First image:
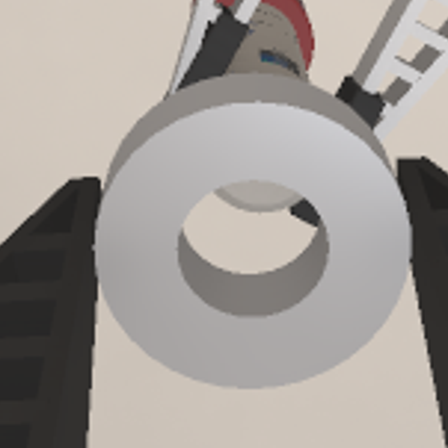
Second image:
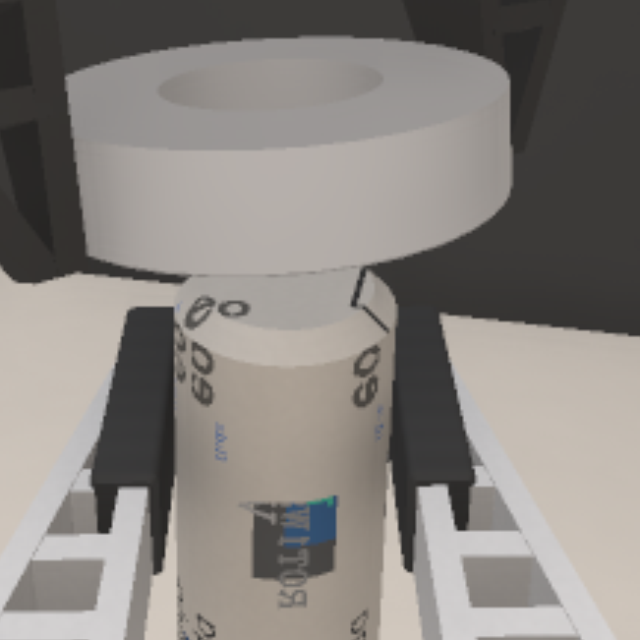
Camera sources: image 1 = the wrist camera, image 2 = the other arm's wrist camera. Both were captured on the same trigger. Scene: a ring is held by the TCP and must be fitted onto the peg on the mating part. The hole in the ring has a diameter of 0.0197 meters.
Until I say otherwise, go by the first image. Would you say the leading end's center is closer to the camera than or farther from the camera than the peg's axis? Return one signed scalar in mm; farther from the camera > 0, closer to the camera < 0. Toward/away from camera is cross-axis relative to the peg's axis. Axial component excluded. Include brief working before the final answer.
The first image: leading end at (250, 210), peg at (262, 154)
The second image: leading end at (276, 185), peg at (285, 282)
Let g be the gap along the axis, d the offset away from the first image's camera, and s the offset to the right in the first image
s ≈ -2.5 mm
In the first image it looks 7.2 mm out along the axis: 0.36 g + 0.93 d + 0.02 s = 7.2
In the second image it looks 8.4 mm out along the axis: 0.87 g + 0.4 d - 0.28 s = 8.4
Solving: g = 6.4 mm, d = 5.3 mm
Answer: 5.3

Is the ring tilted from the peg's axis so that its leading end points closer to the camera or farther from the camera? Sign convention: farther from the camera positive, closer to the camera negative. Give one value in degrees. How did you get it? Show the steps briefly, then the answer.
If it were straight, the ring would be seen about 24° from end-on
It's seen about 31° from end-on
Its back end leans 31 - 24 = 7° farther from the camera, so its leading end points closer to the camera
Answer: -7

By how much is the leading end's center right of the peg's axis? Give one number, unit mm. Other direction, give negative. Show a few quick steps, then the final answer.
Leading end at (250, 210), peg at (262, 154)
Gap along the axis ≈ 6.4 mm
Pushed straight on, it lands at (248, 191)
Its miss has a component of 17.0 px left
Scale that way ≈ 6.9 px/mm
Offset = 17.0 / 6.9 = 2.5 mm
Answer: -2.5
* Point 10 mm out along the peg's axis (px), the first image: (265, 182)
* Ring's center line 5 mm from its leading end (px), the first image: (251, 230)
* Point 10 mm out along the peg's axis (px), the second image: (288, 174)
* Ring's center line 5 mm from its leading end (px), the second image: (273, 131)
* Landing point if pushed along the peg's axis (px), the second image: (275, 250)
